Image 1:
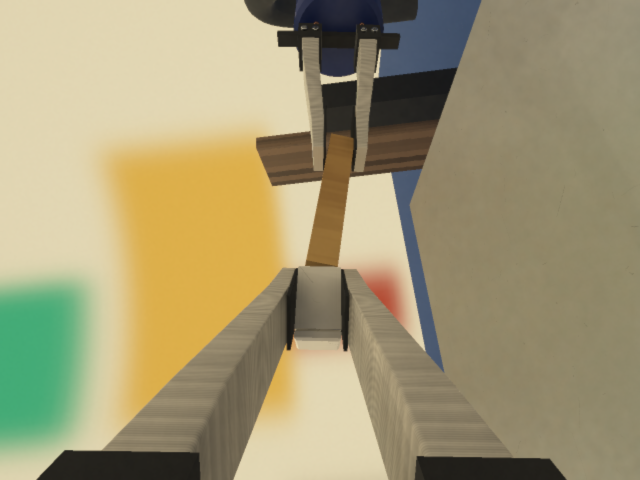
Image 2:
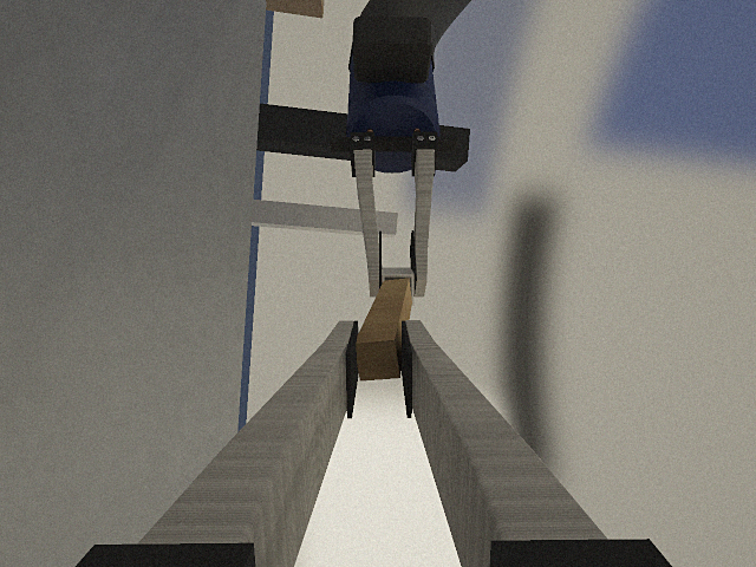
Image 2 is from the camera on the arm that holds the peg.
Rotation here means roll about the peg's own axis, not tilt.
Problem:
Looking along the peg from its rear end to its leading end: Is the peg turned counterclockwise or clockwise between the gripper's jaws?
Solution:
counterclockwise
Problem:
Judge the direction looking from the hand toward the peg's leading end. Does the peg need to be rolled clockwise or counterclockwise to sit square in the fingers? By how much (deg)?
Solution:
clockwise, 8 degrees
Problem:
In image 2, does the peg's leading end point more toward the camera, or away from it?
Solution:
away
